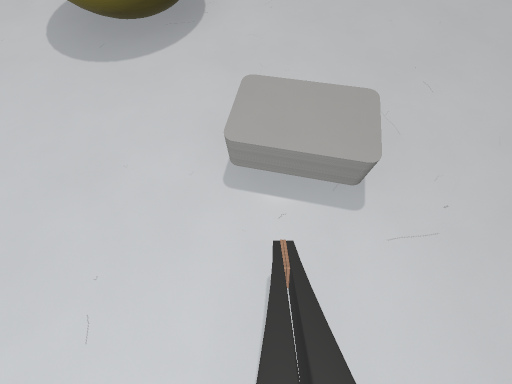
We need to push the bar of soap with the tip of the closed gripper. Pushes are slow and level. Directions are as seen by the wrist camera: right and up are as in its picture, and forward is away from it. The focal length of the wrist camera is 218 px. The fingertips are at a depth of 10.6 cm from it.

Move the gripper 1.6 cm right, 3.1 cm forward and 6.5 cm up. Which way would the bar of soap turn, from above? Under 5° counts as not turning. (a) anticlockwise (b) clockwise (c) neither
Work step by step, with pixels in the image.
The push goes from [282, 248] to [301, 131].
In the image, it goes mostly up.
The center of mass is at [300, 128]. Projected to the push's height, it's at [301, 124].
The push's line passes through the center of mass.
Pushing up, through the center of mass, slides it with almost no turn.
Answer: c

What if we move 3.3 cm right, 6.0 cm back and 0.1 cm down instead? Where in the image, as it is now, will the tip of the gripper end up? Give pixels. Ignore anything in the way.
[474, 329]

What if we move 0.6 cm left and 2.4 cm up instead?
[270, 200]

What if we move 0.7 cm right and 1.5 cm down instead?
[297, 279]

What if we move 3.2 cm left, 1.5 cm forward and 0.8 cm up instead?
[220, 227]
